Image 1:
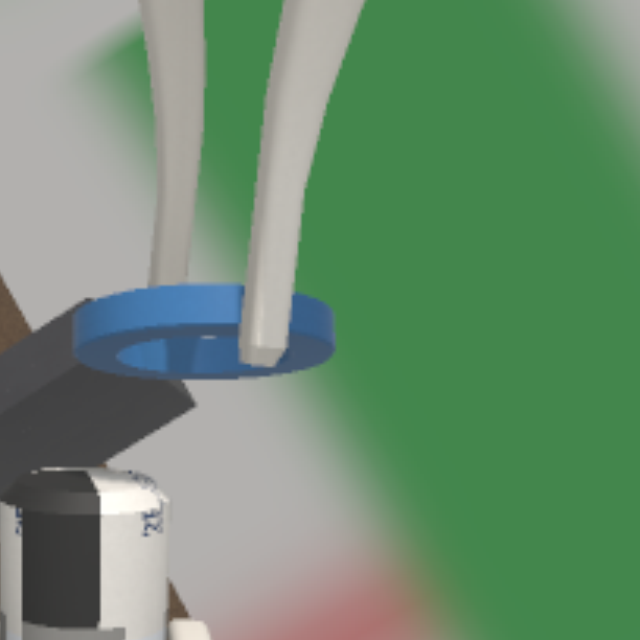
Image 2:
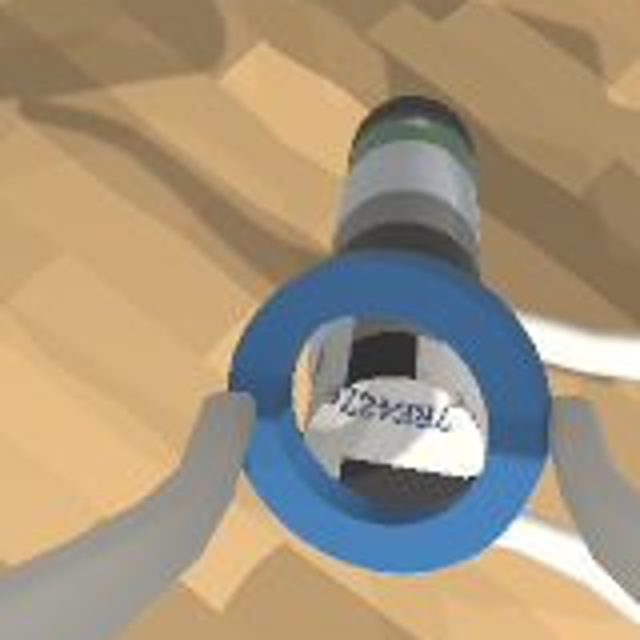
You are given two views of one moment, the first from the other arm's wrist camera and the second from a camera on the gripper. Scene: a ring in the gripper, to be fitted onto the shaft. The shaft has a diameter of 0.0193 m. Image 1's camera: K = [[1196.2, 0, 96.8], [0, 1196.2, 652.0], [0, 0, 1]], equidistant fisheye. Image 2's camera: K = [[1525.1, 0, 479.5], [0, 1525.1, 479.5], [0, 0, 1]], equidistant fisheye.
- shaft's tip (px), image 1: (84, 479)
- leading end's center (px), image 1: (204, 356)
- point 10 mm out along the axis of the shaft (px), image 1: (85, 390)
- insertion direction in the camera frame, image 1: [-0.01, 0.95, 0.32]
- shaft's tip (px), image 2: (391, 471)
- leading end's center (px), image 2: (394, 405)
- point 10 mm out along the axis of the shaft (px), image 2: (388, 518)
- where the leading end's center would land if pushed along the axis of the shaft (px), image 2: (398, 348)
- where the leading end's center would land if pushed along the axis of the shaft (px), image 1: (200, 476)
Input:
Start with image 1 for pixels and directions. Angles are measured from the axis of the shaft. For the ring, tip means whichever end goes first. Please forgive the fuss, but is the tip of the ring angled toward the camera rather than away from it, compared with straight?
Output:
Yes
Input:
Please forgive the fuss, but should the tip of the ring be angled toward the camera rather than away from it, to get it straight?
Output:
No
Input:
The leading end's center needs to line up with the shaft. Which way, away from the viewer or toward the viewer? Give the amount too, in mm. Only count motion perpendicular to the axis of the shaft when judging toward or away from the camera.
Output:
toward, 4 mm
